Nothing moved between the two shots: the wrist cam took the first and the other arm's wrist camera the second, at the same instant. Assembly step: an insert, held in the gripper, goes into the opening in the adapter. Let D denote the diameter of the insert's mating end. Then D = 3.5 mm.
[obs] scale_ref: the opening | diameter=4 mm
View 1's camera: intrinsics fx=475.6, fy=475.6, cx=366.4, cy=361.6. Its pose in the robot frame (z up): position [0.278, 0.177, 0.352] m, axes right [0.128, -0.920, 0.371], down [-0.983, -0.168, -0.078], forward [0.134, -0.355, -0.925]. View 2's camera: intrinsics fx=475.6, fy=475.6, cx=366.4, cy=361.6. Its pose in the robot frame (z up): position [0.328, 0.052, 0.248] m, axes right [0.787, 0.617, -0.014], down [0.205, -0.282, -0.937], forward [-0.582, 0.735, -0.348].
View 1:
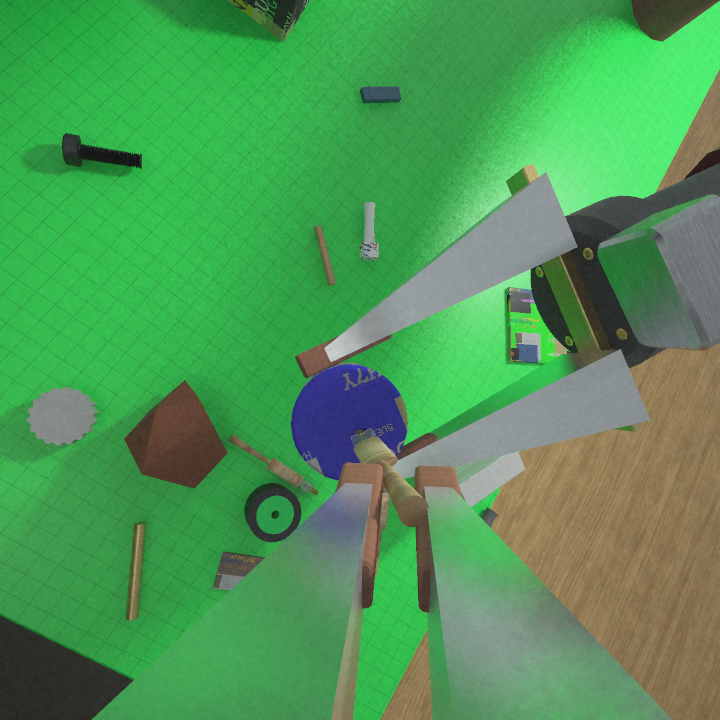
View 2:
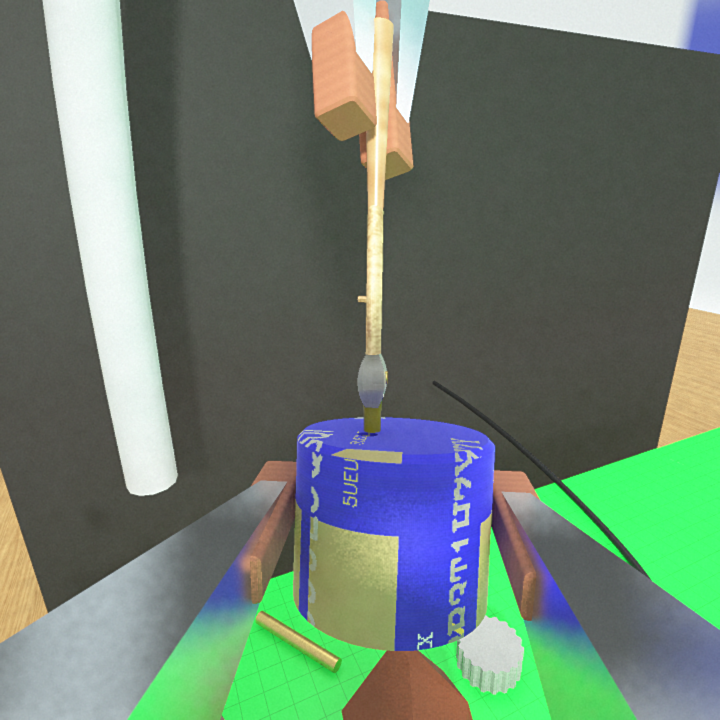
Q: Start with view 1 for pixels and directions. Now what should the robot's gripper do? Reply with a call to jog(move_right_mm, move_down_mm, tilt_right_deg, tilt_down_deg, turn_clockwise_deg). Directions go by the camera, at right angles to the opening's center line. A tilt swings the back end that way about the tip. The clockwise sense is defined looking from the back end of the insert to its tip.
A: jog(2.0, -0.1, -3, 0, 0)
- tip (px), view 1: (360, 434)
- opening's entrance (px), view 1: (366, 434)
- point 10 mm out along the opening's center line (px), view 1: (368, 440)
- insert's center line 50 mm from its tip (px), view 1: (386, 472)
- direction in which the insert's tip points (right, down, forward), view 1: [-0.14, -0.02, 0.99]
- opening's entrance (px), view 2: (367, 434)
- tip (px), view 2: (372, 430)
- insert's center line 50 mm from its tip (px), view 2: (376, 174)
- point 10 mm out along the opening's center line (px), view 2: (369, 383)
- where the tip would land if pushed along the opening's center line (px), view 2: (372, 432)
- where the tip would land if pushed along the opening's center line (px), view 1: (360, 434)
